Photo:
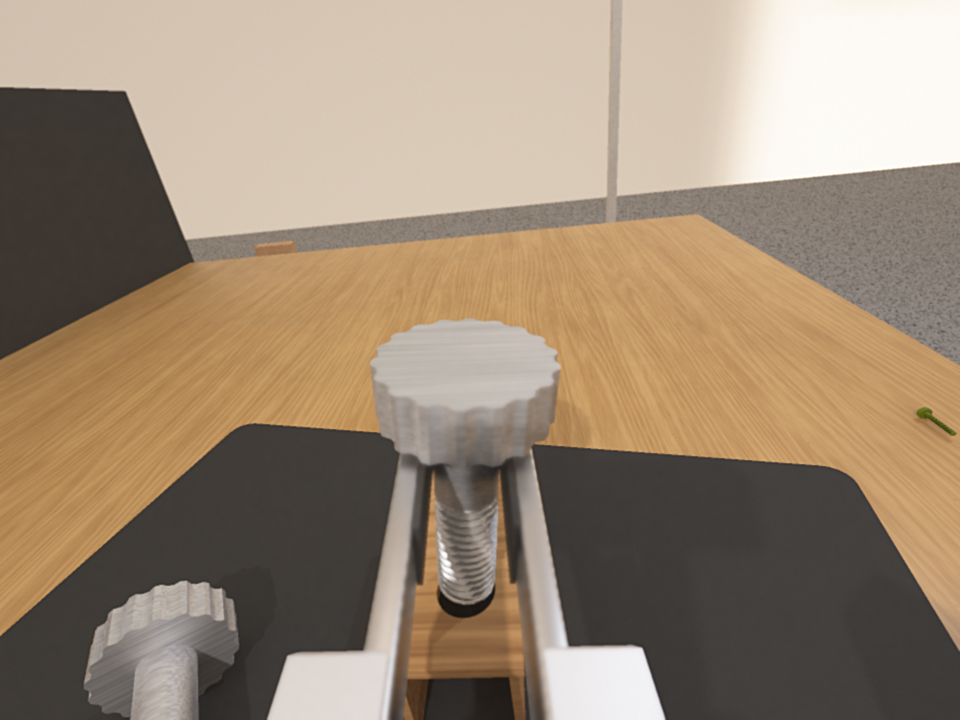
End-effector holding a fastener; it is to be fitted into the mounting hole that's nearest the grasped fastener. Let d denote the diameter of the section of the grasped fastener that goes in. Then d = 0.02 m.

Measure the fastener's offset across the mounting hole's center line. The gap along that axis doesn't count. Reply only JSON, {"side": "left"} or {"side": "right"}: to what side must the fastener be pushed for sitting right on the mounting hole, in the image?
{"side": "left"}
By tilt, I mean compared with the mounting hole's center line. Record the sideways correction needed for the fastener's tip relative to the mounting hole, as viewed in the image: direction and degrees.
Right, 7°
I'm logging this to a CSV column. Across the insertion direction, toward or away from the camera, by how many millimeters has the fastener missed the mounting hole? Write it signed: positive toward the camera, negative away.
-3.0
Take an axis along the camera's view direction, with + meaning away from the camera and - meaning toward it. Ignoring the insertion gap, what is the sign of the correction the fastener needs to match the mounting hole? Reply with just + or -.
-
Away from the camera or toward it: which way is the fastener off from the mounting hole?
away
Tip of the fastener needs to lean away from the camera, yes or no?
No
